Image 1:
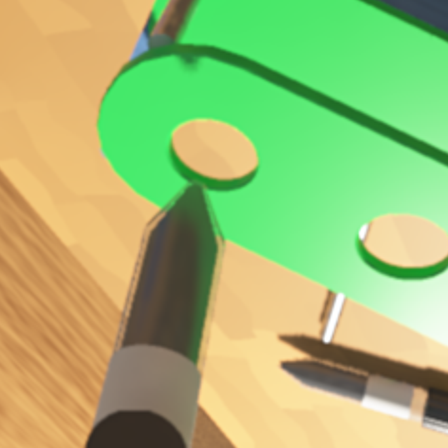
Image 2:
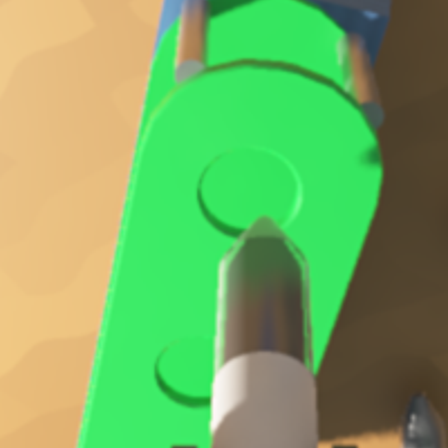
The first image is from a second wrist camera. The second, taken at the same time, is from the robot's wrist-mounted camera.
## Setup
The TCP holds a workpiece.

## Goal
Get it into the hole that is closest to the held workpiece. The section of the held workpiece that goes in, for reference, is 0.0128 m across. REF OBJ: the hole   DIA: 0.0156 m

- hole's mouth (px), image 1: [211, 156]
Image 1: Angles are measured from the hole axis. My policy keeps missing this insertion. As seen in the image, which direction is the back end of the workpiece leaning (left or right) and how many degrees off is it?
Right, 6.2 degrees
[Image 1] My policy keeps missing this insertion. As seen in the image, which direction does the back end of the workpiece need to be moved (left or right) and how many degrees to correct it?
Left, 6.2 degrees
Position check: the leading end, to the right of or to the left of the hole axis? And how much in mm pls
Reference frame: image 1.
0.7 mm left
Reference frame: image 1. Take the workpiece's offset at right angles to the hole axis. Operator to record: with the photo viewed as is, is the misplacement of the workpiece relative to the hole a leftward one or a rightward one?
Leftward
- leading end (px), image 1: [195, 186]
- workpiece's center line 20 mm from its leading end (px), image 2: [264, 310]
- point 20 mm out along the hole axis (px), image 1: [180, 240]
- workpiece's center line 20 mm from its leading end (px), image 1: [174, 284]
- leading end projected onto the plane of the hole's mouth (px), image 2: [263, 192]
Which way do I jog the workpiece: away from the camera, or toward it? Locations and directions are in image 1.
away
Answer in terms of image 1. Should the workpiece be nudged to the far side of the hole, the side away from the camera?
Yes
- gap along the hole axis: 9.9 mm
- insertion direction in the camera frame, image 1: [0.32, -0.65, 0.69]
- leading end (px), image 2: [264, 224]
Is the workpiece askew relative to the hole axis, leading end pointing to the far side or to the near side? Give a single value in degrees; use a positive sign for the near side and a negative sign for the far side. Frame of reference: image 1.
+0.6
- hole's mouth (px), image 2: [249, 195]
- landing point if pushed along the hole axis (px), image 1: [210, 147]
